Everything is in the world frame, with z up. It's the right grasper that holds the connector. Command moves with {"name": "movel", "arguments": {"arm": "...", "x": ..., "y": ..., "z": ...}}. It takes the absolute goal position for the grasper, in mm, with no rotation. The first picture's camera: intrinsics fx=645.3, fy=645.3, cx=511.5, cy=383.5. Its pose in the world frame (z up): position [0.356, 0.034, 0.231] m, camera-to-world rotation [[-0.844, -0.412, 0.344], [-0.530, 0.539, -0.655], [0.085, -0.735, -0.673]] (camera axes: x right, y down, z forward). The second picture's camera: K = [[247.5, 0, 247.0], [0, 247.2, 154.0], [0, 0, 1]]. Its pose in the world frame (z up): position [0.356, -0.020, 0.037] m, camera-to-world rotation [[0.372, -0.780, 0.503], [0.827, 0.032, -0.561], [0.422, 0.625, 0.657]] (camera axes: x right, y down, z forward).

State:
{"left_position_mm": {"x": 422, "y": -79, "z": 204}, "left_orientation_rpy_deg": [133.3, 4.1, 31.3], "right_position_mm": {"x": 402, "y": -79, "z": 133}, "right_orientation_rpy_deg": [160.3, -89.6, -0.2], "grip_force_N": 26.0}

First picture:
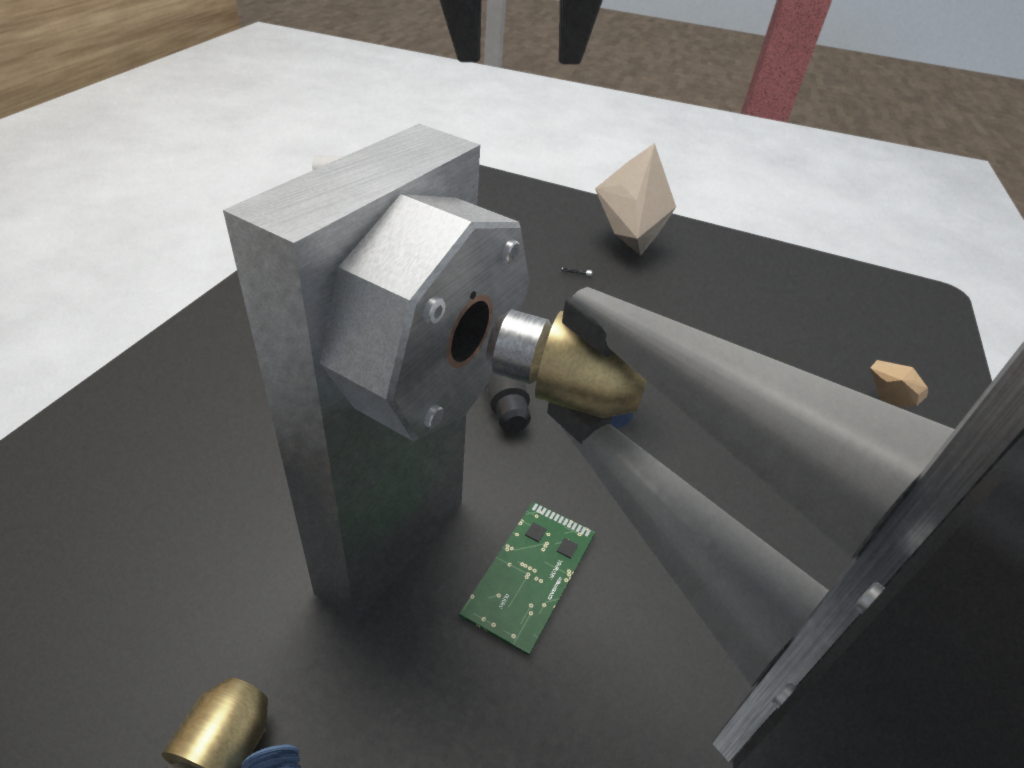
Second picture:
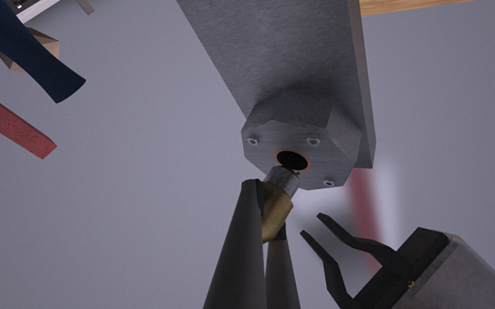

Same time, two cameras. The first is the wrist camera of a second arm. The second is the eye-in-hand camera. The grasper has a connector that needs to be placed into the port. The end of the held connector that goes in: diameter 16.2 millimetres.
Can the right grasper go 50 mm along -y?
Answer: {"name": "movel", "arguments": {"arm": "right", "x": 402, "y": -129, "z": 133}}
